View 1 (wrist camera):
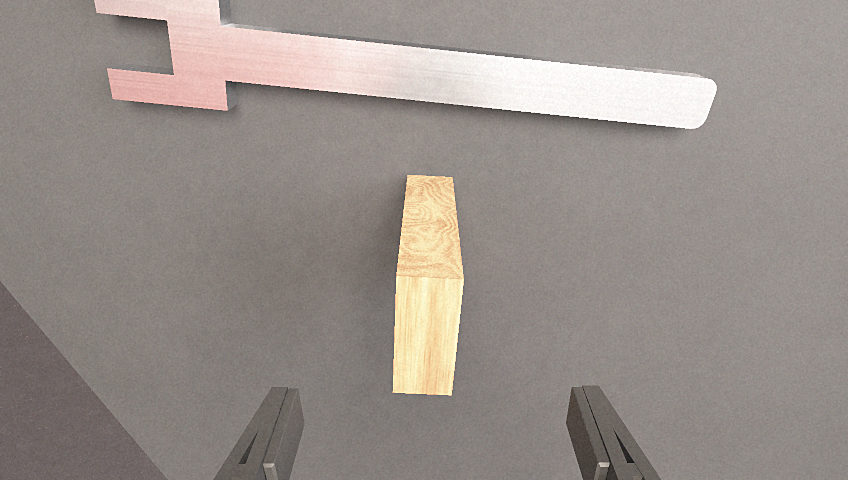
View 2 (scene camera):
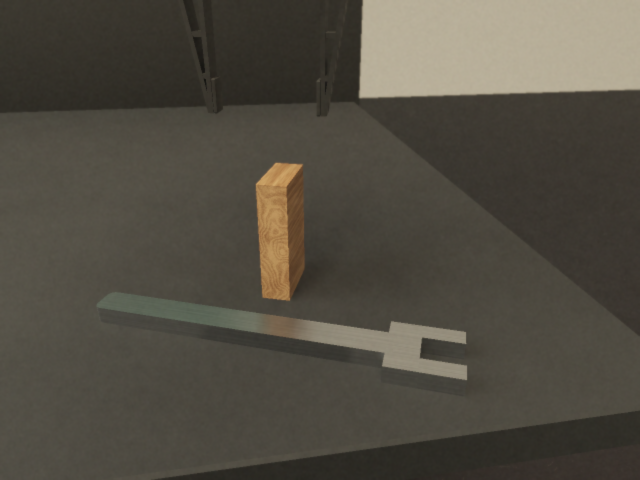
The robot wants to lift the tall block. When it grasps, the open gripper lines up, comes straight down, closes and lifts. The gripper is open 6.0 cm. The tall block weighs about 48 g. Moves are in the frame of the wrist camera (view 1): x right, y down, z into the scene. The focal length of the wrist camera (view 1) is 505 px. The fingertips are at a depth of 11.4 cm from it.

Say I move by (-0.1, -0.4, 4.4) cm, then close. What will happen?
The fingers miss it, and close on air.

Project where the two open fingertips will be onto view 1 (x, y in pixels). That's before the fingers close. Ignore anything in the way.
(333, 345) and (525, 344)

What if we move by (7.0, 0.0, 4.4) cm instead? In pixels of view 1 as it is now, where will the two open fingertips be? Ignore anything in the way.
(558, 359) and (752, 358)

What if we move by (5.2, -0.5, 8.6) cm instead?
(484, 321) and (637, 320)

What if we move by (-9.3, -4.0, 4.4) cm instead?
(41, 231) and (231, 229)
